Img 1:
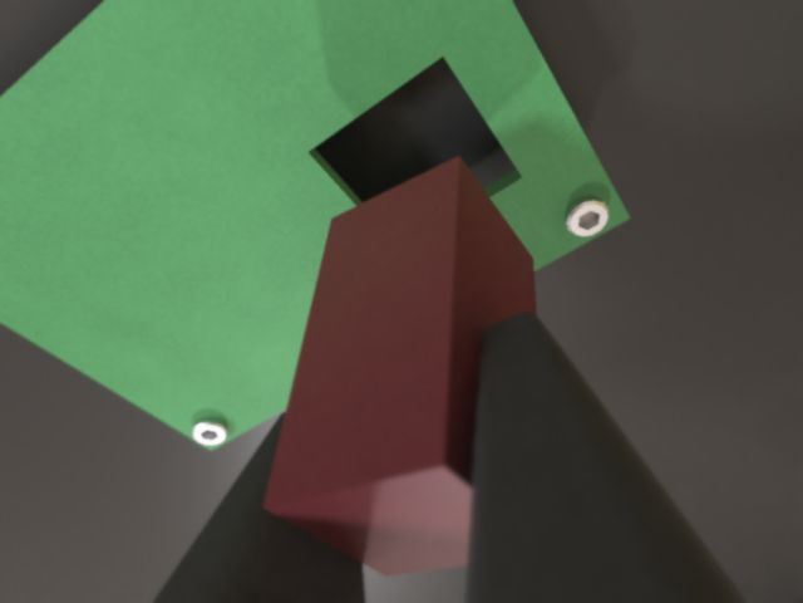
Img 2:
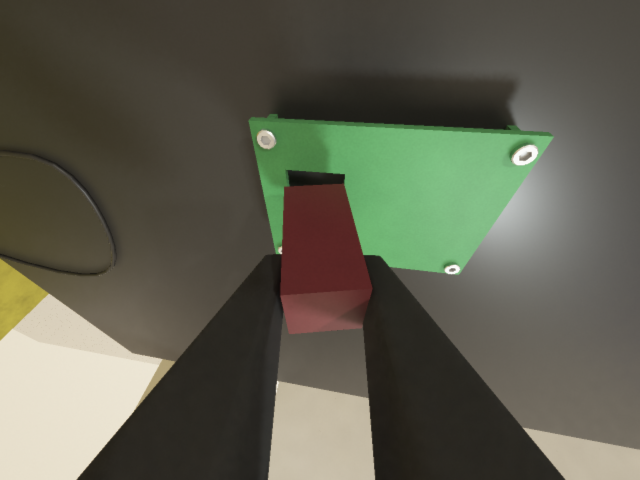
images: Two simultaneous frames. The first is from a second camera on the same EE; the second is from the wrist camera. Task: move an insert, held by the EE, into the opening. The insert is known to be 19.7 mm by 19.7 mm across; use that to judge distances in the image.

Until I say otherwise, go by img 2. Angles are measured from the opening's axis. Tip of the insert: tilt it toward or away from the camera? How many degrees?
Toward, 3°
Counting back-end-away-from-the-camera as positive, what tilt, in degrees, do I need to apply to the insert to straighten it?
3 degrees
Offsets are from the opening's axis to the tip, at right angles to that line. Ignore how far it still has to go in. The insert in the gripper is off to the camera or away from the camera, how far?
To the camera, 4.2 mm.
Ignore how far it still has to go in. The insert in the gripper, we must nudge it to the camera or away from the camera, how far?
Away from the camera, 4.2 mm.
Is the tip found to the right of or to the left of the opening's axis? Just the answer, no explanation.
Right
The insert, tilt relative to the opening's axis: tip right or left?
Left
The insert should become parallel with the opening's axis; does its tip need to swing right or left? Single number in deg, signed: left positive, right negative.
-13
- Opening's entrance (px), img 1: (418, 165)
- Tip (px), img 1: (433, 238)
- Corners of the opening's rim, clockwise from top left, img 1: (307, 152), (443, 56), (522, 177), (399, 253)
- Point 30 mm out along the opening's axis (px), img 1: (449, 303)
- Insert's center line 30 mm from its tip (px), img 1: (417, 437)
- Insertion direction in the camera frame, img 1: [-0.09, -0.66, 0.75]
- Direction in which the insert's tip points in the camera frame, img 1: [0.09, -0.75, 0.65]
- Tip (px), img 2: (314, 208)
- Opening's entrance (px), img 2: (315, 196)
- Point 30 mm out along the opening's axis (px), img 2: (300, 253)
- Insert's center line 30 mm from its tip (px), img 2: (322, 279)
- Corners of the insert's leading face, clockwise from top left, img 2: (284, 186), (344, 183), (340, 226), (289, 229)
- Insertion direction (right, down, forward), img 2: [0.15, -0.70, 0.69]
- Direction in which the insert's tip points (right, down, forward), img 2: [-0.08, -0.70, 0.71]
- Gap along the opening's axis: 12.1 mm
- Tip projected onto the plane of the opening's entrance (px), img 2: (319, 188)
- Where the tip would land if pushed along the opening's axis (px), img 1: (423, 190)
